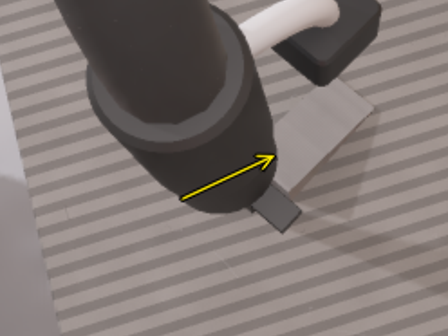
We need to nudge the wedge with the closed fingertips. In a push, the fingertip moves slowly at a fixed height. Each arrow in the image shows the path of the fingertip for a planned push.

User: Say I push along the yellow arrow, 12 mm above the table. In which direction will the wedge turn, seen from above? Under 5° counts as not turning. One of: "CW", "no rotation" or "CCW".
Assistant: no rotation
